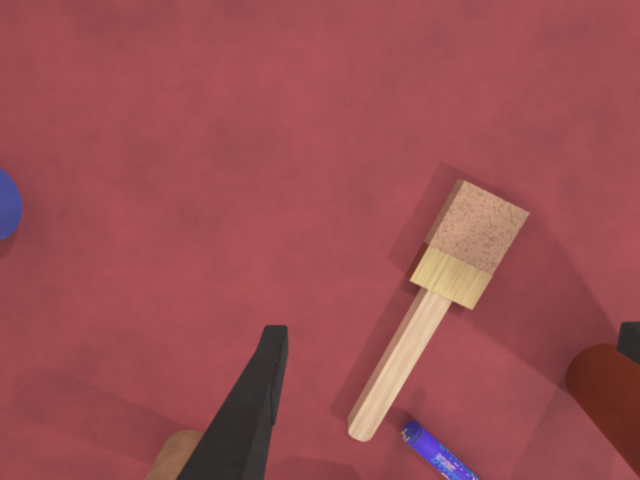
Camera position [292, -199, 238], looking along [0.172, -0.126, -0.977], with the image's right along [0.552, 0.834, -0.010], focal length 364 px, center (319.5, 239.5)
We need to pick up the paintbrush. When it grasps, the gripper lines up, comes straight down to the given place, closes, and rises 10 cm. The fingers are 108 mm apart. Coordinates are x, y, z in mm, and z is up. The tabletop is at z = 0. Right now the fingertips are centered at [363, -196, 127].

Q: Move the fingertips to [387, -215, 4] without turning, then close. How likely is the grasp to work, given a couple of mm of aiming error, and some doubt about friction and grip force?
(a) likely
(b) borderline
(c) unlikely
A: c

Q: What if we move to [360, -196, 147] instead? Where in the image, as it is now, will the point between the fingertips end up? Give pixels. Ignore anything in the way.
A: [470, 362]

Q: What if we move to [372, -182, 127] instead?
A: [502, 337]

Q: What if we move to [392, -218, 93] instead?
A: [413, 375]

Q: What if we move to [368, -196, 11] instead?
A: [393, 257]
